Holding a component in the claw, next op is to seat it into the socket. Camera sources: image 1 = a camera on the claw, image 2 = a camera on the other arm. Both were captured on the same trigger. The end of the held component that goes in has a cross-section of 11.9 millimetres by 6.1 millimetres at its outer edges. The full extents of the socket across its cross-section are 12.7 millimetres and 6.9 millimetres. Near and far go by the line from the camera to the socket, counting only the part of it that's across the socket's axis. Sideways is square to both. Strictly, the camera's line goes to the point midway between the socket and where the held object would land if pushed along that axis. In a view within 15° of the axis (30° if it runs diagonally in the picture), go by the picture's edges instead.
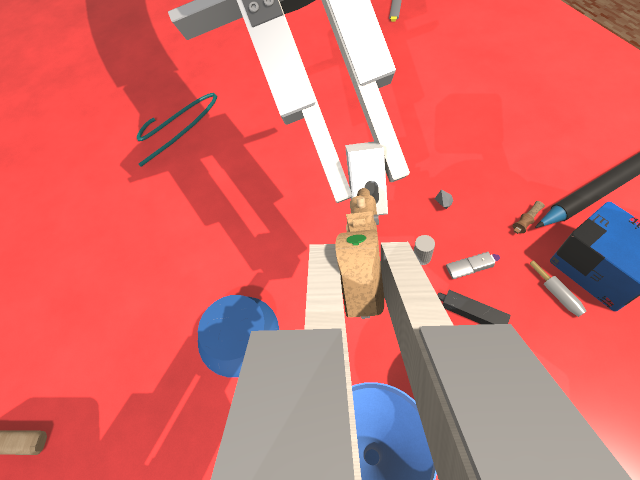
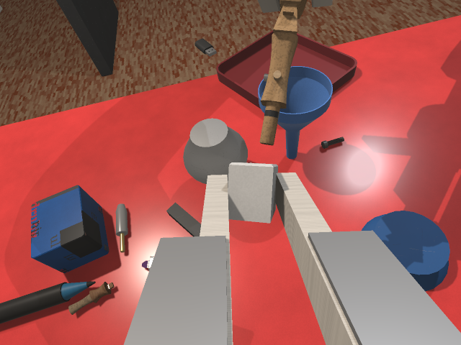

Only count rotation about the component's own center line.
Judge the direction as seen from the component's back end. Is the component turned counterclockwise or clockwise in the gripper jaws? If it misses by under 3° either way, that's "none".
Counterclockwise
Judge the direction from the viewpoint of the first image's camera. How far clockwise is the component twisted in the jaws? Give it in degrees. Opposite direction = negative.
-7
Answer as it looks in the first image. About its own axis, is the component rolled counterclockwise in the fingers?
Yes
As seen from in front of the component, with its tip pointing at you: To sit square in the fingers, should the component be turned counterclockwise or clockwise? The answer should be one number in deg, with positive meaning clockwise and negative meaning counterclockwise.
-7
